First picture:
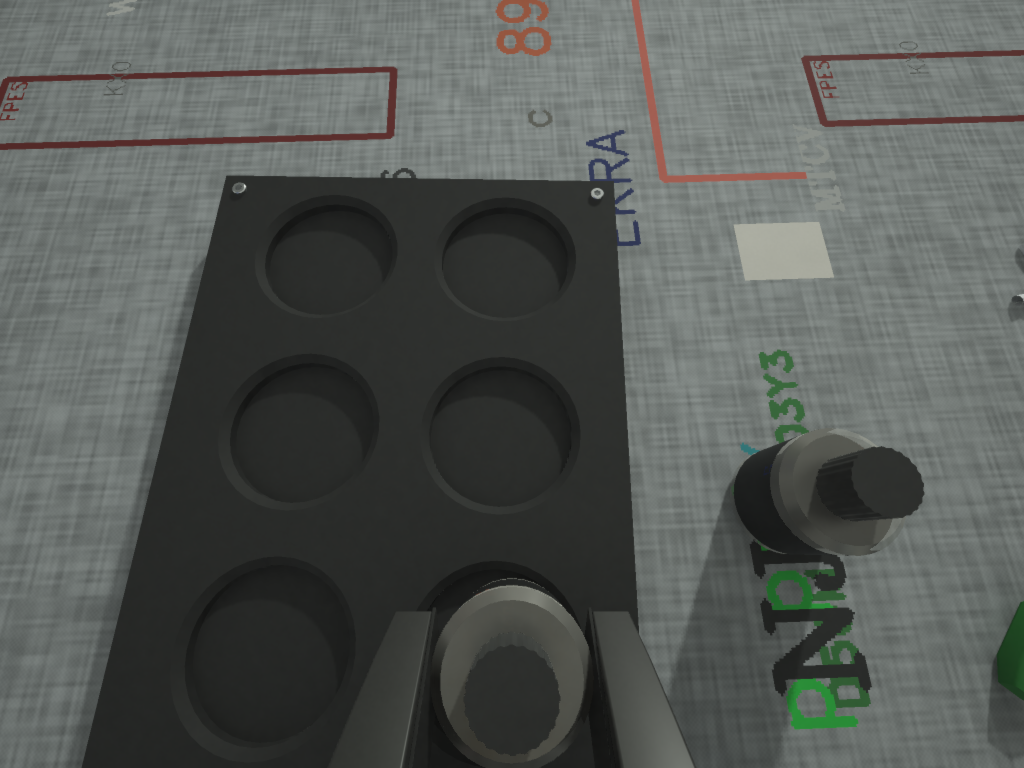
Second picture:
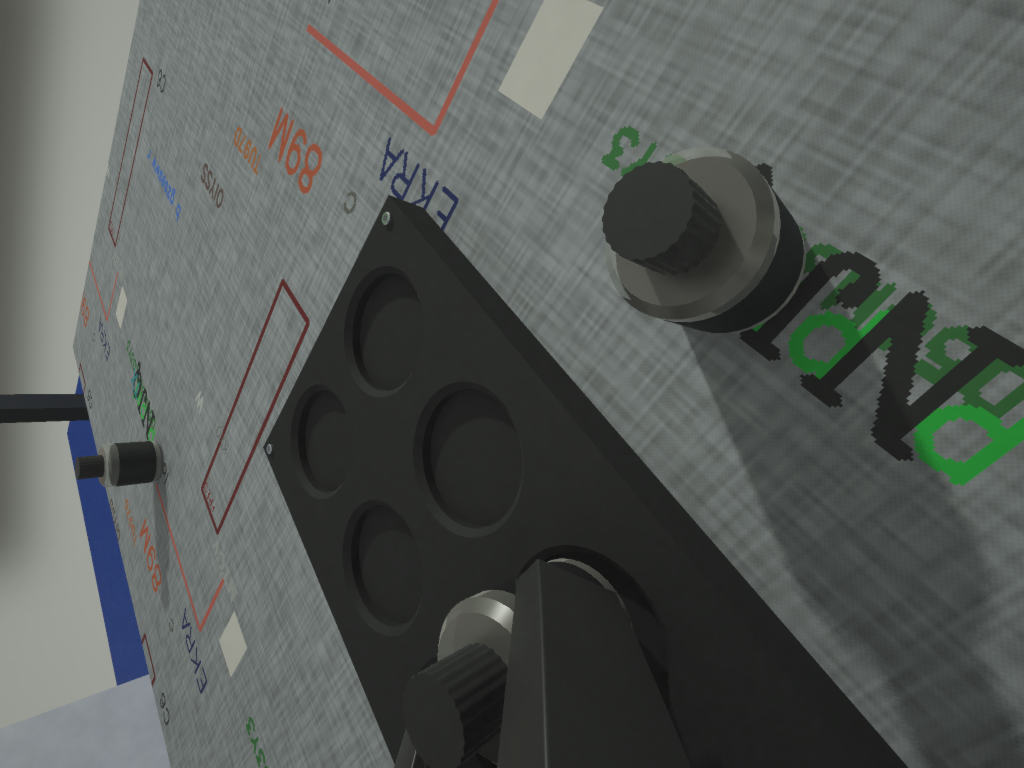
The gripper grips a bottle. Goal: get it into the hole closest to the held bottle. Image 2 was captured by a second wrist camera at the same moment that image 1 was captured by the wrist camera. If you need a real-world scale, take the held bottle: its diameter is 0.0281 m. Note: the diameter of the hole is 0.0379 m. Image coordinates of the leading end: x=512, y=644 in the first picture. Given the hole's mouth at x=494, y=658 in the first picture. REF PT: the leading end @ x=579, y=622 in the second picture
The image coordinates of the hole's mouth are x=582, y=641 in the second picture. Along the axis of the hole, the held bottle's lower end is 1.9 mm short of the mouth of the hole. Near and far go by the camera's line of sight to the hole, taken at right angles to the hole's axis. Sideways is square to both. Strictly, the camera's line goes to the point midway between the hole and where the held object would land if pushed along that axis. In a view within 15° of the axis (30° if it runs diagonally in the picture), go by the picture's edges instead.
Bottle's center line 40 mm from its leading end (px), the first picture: x=512, y=694
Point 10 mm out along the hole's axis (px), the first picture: x=492, y=668
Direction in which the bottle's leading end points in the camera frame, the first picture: [0.00, 0.31, 0.95]
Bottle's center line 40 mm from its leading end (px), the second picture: x=443, y=714
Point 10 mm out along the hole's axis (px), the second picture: x=556, y=660
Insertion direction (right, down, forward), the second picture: [0.63, 0.01, 0.77]
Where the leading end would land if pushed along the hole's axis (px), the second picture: x=583, y=619
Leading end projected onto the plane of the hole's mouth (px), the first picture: x=512, y=642

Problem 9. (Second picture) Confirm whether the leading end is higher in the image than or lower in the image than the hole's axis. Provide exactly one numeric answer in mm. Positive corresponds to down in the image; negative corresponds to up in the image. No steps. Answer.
-3.4

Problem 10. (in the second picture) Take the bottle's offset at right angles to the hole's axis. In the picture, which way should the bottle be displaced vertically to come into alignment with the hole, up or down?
Down

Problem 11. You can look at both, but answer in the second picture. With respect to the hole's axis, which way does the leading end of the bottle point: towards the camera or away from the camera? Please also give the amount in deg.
0 deg

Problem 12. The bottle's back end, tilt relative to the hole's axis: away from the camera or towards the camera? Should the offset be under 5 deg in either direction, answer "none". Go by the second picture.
none

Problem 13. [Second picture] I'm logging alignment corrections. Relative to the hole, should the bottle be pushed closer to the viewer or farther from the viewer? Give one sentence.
It should be pushed farther from the viewer.

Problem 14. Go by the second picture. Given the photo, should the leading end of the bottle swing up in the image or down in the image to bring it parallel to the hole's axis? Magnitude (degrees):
0 deg

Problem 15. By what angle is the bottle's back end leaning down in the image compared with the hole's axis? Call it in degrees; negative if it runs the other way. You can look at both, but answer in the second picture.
0

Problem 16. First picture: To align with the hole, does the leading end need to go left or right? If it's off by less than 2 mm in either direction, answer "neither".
Left

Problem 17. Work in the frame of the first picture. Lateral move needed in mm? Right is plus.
-4.0 mm
